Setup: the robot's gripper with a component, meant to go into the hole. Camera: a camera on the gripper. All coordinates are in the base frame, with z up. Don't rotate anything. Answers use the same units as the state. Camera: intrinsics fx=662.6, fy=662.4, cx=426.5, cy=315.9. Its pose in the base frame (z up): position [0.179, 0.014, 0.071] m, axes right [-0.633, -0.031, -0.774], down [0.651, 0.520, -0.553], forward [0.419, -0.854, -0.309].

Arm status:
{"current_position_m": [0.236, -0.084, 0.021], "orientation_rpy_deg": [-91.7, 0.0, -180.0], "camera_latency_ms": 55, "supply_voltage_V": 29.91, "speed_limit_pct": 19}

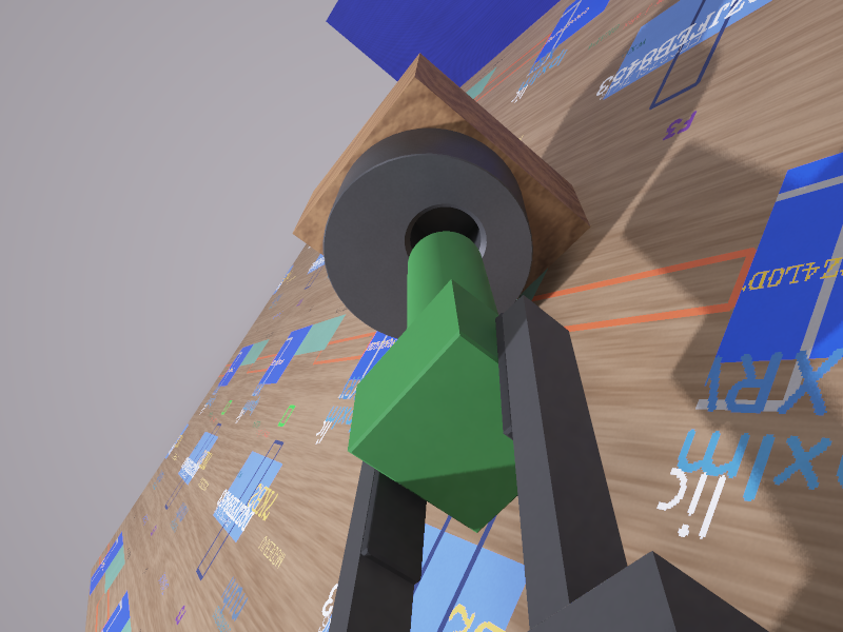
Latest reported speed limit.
19%
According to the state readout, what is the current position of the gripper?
[0.236, -0.084, 0.021]
